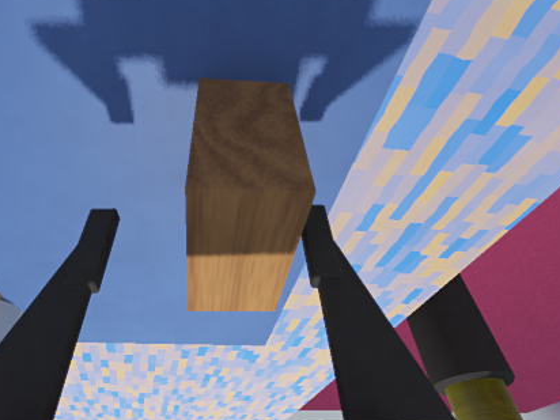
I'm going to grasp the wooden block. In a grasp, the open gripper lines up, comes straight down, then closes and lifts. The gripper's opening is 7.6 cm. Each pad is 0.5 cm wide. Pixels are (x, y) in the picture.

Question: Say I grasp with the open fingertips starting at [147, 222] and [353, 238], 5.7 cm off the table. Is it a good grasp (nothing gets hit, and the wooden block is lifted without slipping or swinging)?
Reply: Yes.
